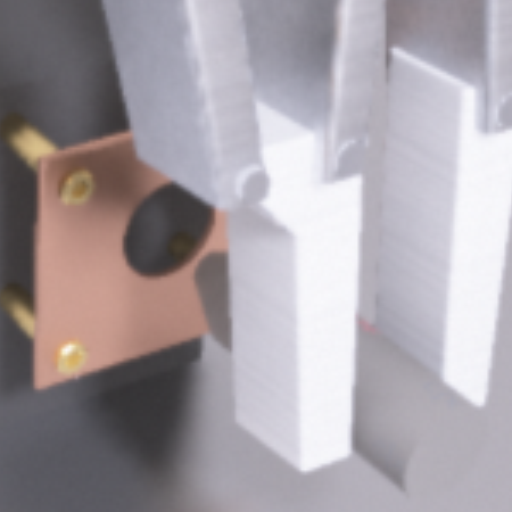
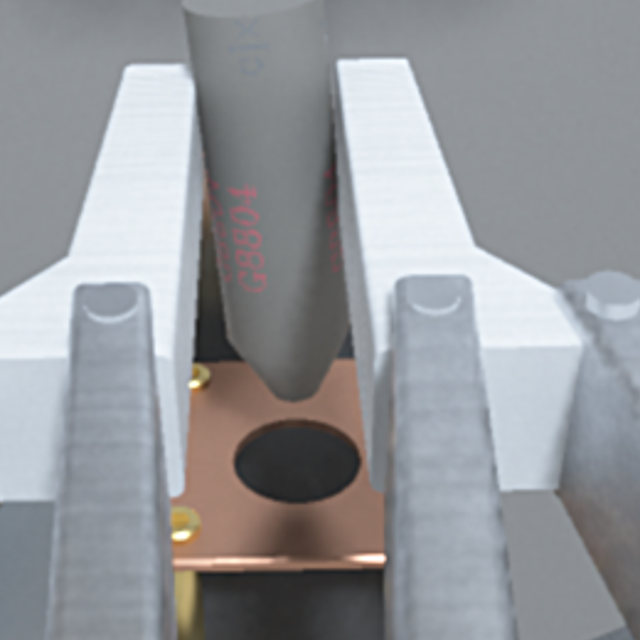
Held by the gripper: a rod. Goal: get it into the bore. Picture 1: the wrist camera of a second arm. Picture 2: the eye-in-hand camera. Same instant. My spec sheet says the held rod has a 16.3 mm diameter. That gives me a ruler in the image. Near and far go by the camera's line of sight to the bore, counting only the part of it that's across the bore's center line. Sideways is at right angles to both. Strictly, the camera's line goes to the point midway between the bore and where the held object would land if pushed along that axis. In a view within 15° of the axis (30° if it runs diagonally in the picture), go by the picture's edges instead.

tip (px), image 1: (210, 269)
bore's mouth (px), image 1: (169, 229)
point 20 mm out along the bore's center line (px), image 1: (239, 292)
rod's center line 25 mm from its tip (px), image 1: (312, 348)
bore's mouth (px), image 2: (296, 459)
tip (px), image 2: (295, 387)
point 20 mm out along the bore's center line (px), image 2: (295, 338)
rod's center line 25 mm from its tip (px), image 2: (277, 224)
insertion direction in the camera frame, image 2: [0.03, 0.91, 0.42]
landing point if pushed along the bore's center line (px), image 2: (296, 456)
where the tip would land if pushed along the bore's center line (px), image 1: (169, 232)

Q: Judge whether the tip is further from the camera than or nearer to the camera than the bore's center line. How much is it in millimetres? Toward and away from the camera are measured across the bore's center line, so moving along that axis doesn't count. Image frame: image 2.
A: 0.7 mm further

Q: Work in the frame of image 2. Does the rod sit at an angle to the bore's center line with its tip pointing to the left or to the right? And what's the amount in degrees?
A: 4° right

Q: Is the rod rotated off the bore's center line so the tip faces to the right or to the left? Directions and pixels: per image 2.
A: right
